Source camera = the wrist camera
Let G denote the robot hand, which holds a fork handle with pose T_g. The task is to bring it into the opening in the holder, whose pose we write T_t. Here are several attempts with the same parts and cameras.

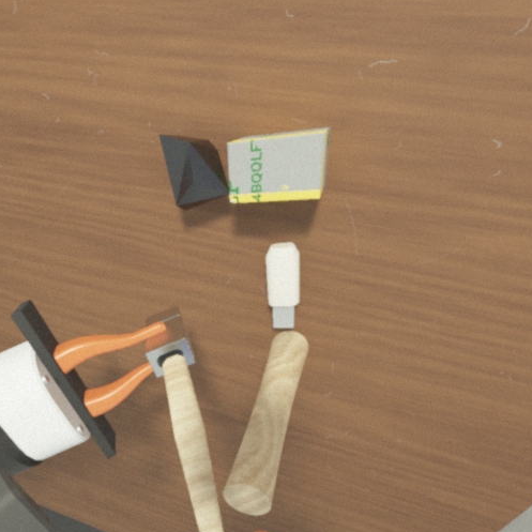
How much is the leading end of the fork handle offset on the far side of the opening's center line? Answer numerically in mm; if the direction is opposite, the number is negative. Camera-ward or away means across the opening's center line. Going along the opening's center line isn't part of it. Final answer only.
-3.0
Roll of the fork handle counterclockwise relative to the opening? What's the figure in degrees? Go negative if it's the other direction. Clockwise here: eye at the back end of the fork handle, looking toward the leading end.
-1
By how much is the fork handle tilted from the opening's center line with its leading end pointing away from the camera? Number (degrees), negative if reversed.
-7
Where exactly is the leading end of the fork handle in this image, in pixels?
(173, 358)
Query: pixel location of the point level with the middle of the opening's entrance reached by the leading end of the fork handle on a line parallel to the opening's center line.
(172, 353)

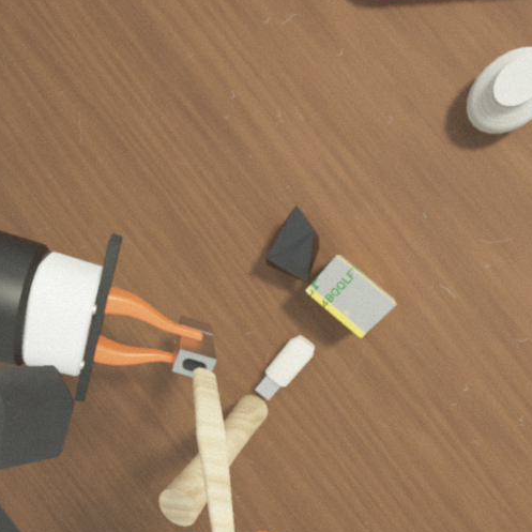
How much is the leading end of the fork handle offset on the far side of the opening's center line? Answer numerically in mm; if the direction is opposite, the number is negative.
-8.4
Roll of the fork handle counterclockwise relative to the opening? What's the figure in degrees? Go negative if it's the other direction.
1
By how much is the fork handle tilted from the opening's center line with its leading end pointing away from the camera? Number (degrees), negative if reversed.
-1
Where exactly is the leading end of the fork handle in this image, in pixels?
(203, 371)
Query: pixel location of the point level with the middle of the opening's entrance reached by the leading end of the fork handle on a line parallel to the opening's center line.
(201, 352)

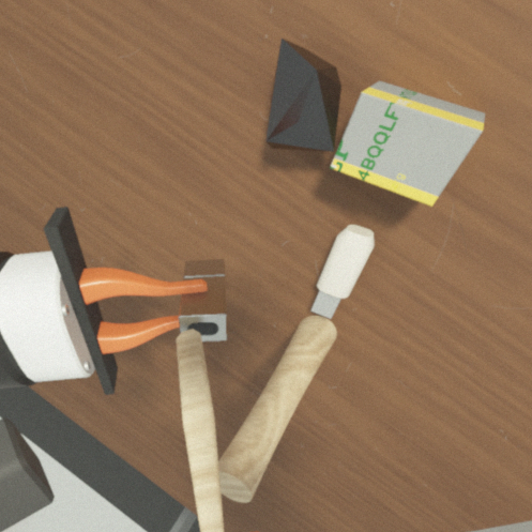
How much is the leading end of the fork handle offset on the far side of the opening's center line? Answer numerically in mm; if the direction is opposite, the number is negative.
0.7
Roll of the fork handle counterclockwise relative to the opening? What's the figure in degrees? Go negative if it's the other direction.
11
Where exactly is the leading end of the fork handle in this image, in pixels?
(187, 332)
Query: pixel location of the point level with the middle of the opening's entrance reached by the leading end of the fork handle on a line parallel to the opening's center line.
(188, 329)

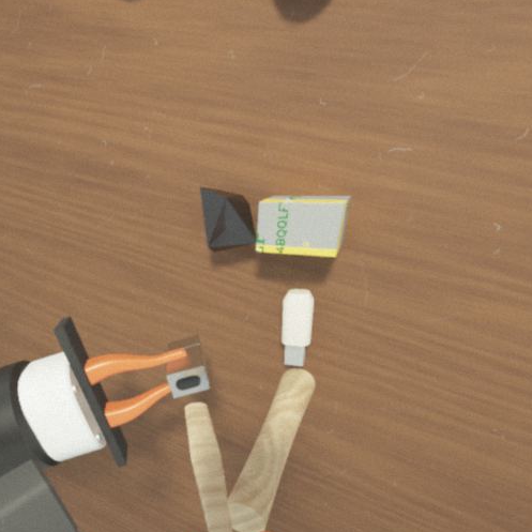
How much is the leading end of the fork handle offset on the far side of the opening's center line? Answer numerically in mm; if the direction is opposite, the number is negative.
5.1
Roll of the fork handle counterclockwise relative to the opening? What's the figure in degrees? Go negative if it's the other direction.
-11
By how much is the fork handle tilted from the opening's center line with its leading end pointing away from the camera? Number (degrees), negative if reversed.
7
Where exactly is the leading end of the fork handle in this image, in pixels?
(195, 405)
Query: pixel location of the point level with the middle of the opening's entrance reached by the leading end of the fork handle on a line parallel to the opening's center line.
(194, 390)
